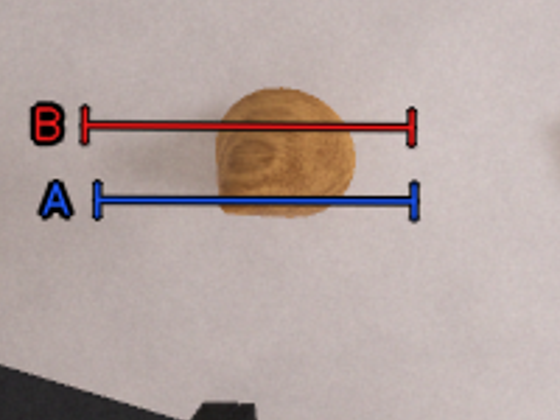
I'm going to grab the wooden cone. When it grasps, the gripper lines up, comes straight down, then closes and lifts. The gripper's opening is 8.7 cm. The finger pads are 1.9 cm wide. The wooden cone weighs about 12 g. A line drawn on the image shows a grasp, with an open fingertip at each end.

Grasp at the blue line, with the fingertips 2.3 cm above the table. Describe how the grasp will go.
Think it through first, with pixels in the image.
Open fingertips: (97, 199) and (414, 201)
Way in: clear.
The fingers overlap it by 1.7 cm from their tips.
Width at the pads: 1.9 cm
Once gripped, the pads press on it about 25° from head-on.
Weight: about 12 g
Center of mass: (271, 166), 0.3 cm horizontally from the middle of where it's gripped
The pads can hold that.
Answer: It's held firmly, and lifts cleanly.
